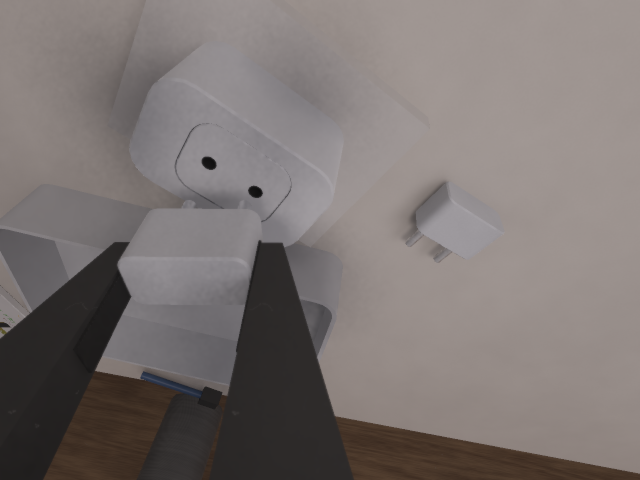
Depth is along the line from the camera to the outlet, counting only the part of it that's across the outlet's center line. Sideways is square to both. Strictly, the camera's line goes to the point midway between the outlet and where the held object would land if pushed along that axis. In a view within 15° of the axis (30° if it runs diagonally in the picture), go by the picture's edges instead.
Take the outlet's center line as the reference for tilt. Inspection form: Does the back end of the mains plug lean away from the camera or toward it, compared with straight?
The back end leans 6.7° toward the camera.

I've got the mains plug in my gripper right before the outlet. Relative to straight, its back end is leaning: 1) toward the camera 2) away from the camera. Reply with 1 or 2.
1

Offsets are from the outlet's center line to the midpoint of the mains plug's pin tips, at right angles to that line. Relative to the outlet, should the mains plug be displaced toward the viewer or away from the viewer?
Toward the viewer

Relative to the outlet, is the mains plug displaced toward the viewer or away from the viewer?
Away from the viewer

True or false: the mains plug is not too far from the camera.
False

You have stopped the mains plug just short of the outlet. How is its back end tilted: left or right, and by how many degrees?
Right, 4.6°

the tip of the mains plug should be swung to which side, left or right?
right

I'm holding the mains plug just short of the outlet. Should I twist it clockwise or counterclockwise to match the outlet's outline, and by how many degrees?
Clockwise, 35.0 degrees.

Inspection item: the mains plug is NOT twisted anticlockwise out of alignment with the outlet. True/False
False
